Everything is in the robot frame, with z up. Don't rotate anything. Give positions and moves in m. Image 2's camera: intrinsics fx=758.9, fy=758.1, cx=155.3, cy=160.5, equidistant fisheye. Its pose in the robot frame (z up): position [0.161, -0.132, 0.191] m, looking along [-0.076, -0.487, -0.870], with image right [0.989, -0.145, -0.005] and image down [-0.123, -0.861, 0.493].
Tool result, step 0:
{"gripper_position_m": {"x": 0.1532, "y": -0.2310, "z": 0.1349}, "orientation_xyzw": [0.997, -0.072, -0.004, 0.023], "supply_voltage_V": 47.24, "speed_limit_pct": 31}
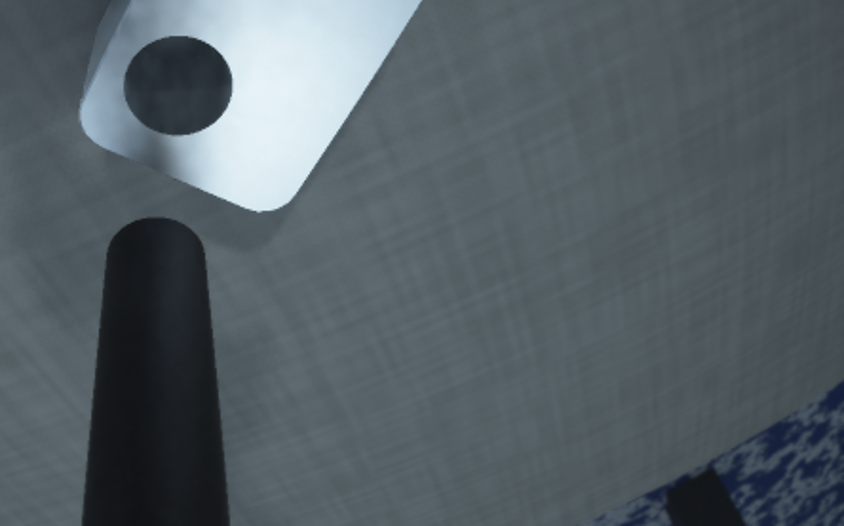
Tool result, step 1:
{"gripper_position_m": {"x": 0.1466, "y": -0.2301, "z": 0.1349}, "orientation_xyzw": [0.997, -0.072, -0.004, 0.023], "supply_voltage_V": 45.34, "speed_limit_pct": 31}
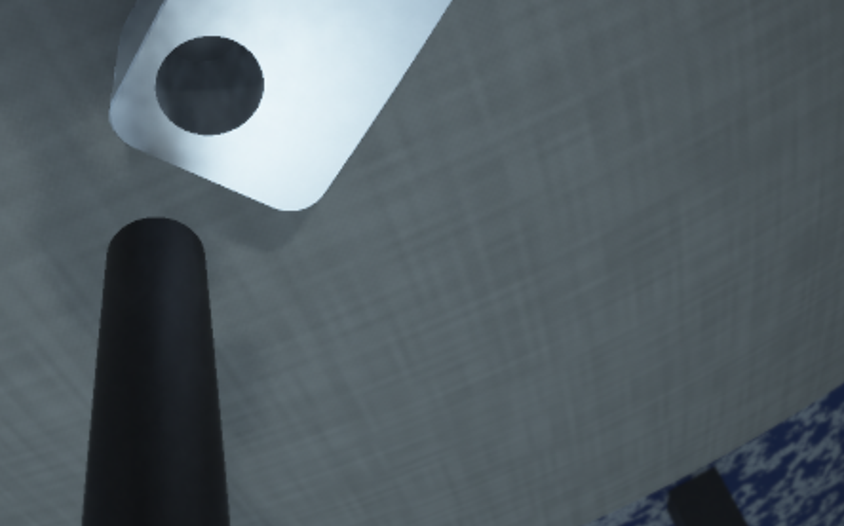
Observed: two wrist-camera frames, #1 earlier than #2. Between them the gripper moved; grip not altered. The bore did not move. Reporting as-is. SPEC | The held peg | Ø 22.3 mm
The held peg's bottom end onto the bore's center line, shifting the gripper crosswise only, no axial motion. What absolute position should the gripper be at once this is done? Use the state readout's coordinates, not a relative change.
{"x": 0.1633, "y": -0.1937, "z": 0.1349}

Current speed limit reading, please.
31%

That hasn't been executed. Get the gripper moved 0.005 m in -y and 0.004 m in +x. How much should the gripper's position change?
{"x": 0.0040, "y": -0.0050, "z": 0.0000}

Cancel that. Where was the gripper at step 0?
{"x": 0.1532, "y": -0.2310, "z": 0.1349}
